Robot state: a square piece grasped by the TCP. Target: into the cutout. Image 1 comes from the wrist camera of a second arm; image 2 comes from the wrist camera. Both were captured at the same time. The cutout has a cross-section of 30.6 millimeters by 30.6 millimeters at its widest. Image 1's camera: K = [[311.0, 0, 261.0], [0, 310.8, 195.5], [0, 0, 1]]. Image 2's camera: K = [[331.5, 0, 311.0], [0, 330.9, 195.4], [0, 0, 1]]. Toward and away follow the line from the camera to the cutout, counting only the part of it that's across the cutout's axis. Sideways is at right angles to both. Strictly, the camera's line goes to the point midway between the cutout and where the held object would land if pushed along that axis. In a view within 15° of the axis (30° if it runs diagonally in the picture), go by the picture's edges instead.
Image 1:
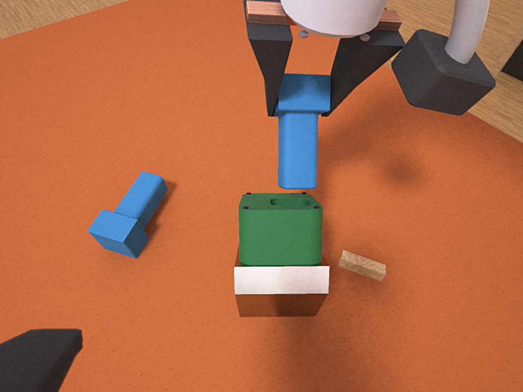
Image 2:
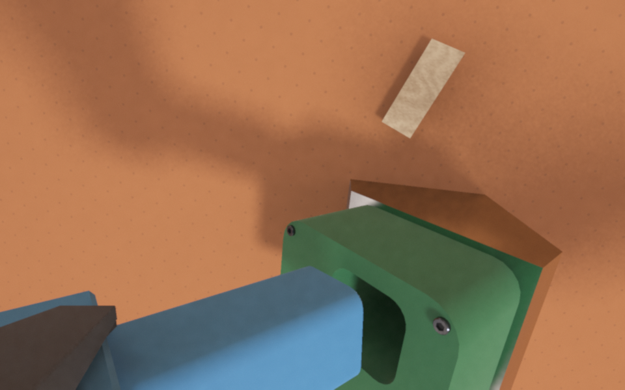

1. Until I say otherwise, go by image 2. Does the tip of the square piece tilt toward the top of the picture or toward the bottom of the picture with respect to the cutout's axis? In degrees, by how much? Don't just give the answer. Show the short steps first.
Tip at (332, 316)
30 mm back along its center line: (240, 357)
If it were straight, that would be at (242, 360)
The difference has a component of 4.3 px toward the top of the picture
At about 4.33 px/mm, that's 4.3 / 4.33 = 1.0 mm
Its tail end leans asin(1.0 / 30) = 2° that way, so its tip points toward the bottom of the picture
Final answer: Down, 2°

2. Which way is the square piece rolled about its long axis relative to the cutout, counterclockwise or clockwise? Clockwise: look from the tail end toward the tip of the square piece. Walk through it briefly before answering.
Across its tip, its midline runs from (331, 352) to (333, 278)
Matched to the cutout, that would run from (327, 348) to (337, 281)
So it's rolled about 8° counterclockwise
Final answer: Counterclockwise

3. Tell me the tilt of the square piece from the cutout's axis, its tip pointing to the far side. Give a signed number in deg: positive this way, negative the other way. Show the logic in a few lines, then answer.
Tip at (332, 316)
30 mm back along its center line: (240, 357)
If it were straight, that would be at (242, 360)
The difference has a component of 1.1 px to the far side
At about 1.58 px/mm, that's 1.1 / 1.58 = 0.7 mm
Its tail end leans asin(0.7 / 30) = 1° that way, so its tip points to the near side
Final answer: -1

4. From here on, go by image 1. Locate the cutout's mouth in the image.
(289, 201)

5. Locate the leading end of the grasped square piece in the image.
(296, 187)

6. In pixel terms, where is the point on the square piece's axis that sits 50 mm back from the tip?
(297, 123)

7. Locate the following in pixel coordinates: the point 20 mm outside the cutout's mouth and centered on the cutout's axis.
(289, 176)

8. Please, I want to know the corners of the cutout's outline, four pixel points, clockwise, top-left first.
(269, 198), (306, 198), (312, 205), (271, 205)

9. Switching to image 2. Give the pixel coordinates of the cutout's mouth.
(360, 324)

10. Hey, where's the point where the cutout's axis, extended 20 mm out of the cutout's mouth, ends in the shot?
(313, 350)

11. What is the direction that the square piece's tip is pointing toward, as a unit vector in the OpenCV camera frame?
[0.79, -0.12, 0.60]

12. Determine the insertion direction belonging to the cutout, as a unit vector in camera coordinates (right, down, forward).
[0.77, -0.13, 0.63]

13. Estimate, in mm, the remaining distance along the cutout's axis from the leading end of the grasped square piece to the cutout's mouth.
10.9 mm

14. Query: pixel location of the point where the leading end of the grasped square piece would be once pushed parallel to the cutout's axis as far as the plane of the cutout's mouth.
(356, 304)

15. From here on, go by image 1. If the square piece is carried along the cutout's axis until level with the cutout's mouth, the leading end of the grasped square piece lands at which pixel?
(296, 201)
